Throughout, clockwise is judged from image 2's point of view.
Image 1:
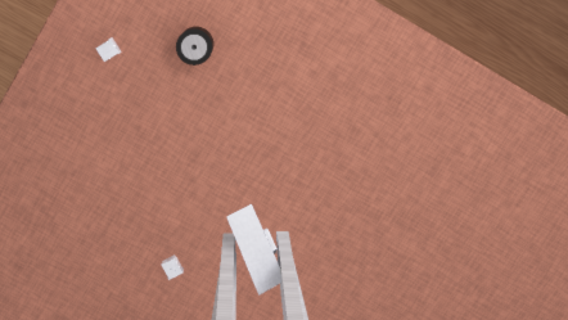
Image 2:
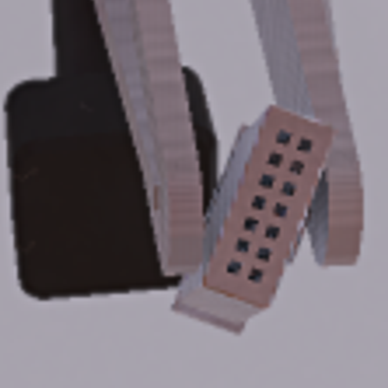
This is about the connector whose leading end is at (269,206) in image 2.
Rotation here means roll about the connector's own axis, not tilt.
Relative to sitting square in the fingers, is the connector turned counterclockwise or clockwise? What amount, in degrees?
23° clockwise

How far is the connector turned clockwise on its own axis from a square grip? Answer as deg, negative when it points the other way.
23

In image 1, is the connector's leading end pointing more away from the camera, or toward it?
Away
